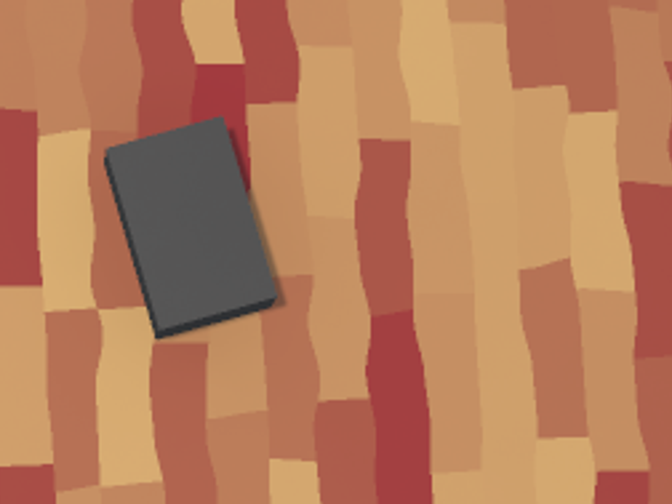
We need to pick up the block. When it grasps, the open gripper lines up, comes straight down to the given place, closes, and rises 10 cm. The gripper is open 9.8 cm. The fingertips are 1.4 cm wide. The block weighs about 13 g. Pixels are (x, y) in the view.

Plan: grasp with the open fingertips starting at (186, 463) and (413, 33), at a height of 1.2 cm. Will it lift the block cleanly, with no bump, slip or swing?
No
